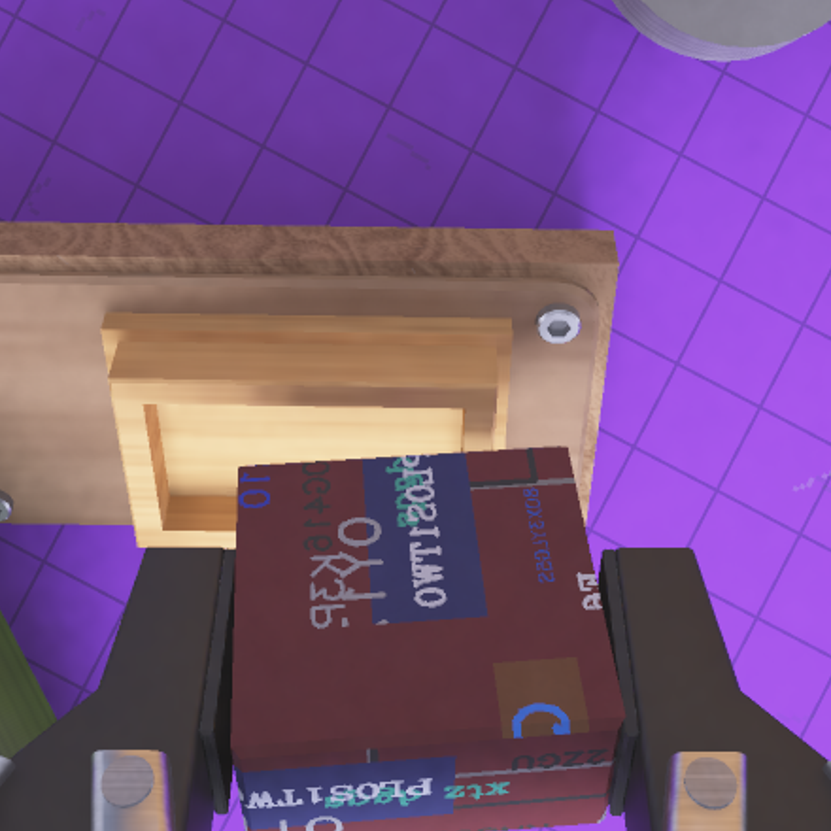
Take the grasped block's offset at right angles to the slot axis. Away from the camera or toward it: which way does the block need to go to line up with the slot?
away

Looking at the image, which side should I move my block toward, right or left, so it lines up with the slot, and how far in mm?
Left, 12.0 mm

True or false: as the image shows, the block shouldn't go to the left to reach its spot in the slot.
False

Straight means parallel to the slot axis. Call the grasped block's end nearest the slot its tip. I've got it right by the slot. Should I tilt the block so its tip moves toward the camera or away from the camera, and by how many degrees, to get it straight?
Tip away from the camera, 4°

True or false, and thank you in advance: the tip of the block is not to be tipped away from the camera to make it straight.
False

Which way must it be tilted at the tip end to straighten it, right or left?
right

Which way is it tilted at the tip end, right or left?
left

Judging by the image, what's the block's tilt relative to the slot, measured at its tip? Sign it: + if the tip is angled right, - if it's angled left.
-6°
